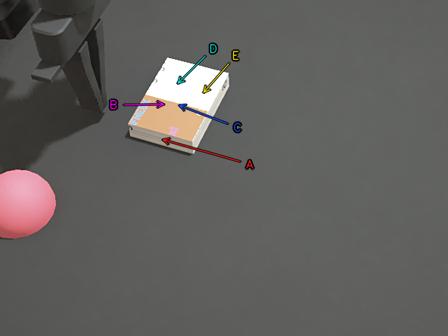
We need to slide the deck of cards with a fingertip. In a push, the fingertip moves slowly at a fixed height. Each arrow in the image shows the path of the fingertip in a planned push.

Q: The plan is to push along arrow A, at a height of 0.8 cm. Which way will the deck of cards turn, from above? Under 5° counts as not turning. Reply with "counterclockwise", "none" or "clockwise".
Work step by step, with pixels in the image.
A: The push goes from [240, 161] to [163, 139].
In the image, it goes mostly left.
The center of mass is at [180, 104].
The push's line passes below the center of mass.
Pushing left, below the center of mass, turns it clockwise.
Answer: clockwise
